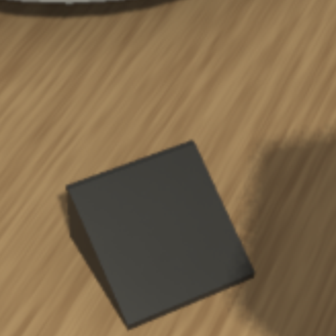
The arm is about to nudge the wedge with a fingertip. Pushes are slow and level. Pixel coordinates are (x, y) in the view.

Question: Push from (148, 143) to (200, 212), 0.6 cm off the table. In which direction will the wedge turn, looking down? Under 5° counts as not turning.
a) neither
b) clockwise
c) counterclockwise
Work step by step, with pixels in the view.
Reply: In the view, it goes mostly down.
The center of mass is at (152, 228).
The push's line passes right of the center of mass.
Pushing down, right of the center of mass, turns it clockwise.
Answer: b
